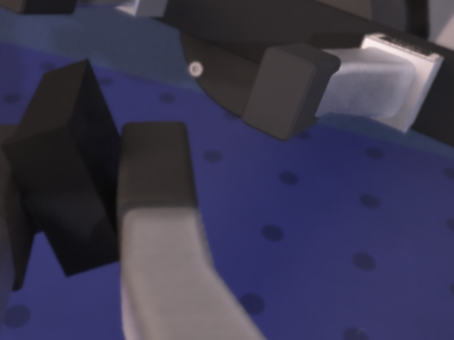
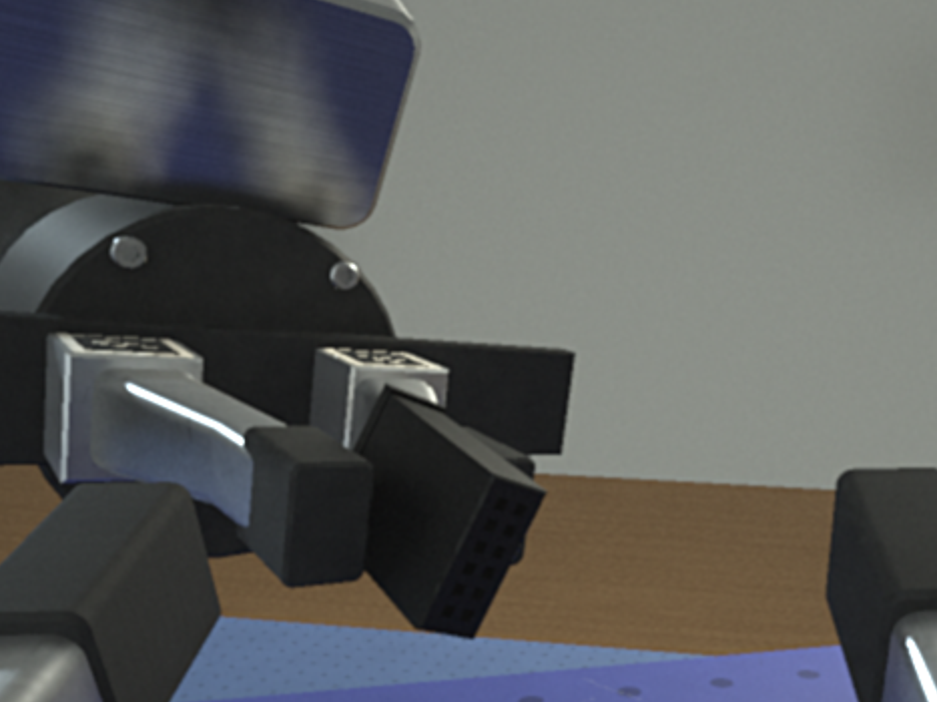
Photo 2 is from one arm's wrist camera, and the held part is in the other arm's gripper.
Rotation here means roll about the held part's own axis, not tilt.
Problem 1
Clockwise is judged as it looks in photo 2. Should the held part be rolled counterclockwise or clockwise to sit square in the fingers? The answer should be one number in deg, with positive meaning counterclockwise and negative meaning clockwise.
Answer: 18.5
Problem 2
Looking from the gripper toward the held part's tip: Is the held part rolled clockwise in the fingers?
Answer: No
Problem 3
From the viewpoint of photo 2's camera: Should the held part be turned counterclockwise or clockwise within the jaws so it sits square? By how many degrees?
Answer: Counterclockwise, 18.5°
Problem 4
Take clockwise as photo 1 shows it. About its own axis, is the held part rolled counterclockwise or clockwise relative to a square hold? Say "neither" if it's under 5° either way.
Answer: Counterclockwise
